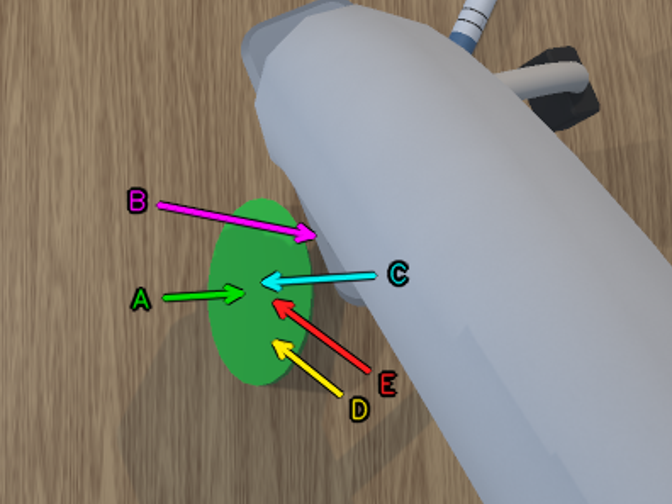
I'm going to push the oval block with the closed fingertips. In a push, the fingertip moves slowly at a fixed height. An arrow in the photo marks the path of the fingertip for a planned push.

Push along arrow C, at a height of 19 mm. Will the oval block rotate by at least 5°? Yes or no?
Yes
